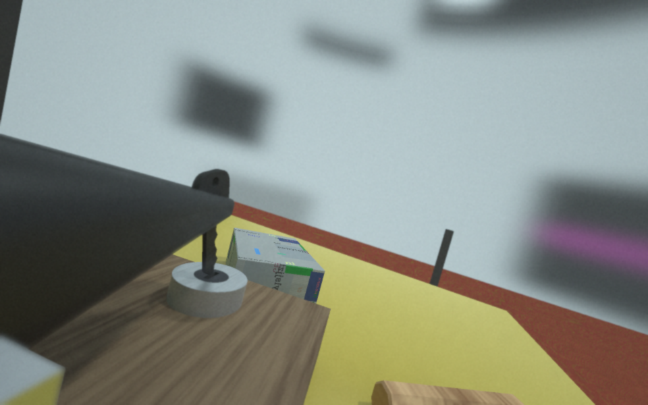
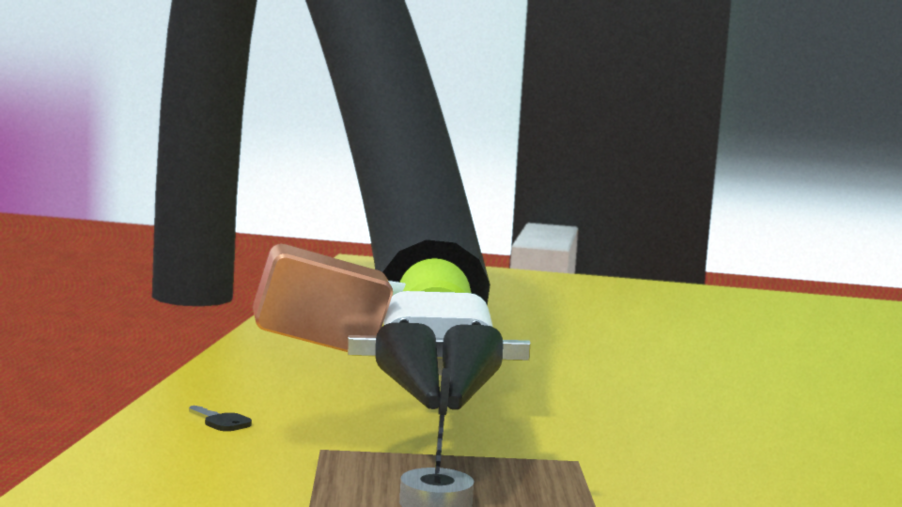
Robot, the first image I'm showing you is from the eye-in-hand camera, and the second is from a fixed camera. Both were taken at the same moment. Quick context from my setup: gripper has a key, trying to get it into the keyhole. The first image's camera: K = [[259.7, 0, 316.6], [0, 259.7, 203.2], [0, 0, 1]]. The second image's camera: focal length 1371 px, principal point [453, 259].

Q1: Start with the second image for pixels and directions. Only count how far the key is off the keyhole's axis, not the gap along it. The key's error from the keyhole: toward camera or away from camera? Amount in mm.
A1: Away from camera, 2.4 mm.
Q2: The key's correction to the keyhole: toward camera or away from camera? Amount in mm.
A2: Toward camera, 2.4 mm.
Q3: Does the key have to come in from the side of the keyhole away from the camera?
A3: Yes
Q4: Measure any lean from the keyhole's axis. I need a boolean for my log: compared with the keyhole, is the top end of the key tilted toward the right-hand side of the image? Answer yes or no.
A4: yes
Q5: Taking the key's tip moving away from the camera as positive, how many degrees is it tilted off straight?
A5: -16°
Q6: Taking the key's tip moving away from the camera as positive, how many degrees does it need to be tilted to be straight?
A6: 16°
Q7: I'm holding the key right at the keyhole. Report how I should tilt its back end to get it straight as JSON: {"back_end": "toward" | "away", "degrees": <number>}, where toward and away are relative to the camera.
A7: {"back_end": "toward", "degrees": 16}
